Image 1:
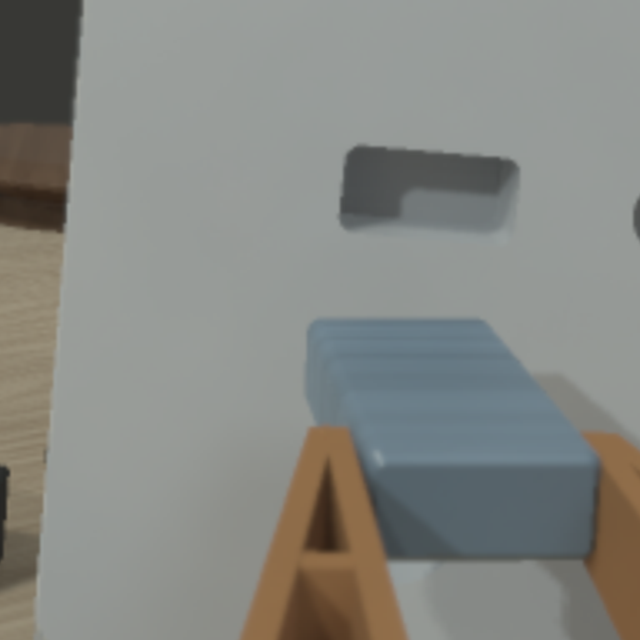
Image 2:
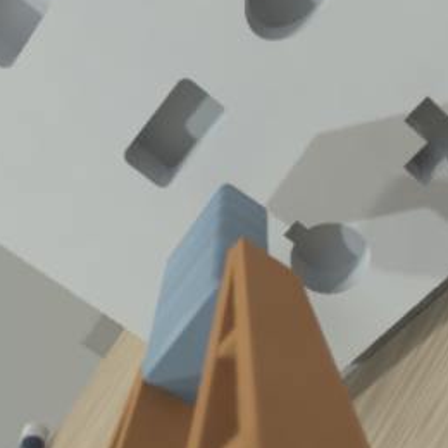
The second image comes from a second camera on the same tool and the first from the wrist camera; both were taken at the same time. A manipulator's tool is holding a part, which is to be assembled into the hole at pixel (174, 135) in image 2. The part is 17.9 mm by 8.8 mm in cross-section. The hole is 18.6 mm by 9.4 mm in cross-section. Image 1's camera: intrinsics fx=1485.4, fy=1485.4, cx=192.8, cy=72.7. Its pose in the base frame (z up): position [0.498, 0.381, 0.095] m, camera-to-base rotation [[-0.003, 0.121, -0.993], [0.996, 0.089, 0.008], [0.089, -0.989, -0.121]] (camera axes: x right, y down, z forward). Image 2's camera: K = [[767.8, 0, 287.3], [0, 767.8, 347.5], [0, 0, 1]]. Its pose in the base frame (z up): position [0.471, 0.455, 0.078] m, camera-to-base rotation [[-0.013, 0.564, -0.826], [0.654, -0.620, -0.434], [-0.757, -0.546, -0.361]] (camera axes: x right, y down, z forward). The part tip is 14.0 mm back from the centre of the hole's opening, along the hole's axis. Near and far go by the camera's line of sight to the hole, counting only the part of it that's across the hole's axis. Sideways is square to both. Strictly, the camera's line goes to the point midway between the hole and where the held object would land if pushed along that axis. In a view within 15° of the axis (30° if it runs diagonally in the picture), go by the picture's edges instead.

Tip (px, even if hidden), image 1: (396, 359)
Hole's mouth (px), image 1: (429, 195)
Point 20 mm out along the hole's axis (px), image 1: (463, 240)
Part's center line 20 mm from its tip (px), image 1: (442, 438)
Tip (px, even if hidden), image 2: (216, 236)
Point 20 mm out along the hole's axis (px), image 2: (155, 180)
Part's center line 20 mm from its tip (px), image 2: (210, 294)
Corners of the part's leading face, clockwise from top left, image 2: (226, 185), (263, 210), (206, 284), (170, 261)
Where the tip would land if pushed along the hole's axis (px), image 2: (223, 201)
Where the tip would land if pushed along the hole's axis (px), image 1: (379, 318)
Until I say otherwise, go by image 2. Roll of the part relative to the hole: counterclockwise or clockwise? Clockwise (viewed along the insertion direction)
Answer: Counterclockwise
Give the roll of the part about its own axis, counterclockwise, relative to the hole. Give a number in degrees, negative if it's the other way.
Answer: 4
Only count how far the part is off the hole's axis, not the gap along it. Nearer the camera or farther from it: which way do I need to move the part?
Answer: Nearer the camera.
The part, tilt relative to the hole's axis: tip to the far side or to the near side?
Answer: Far side
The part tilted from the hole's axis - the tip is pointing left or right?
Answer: Left
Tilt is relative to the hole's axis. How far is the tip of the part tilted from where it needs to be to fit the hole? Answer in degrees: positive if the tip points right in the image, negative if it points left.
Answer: -2°
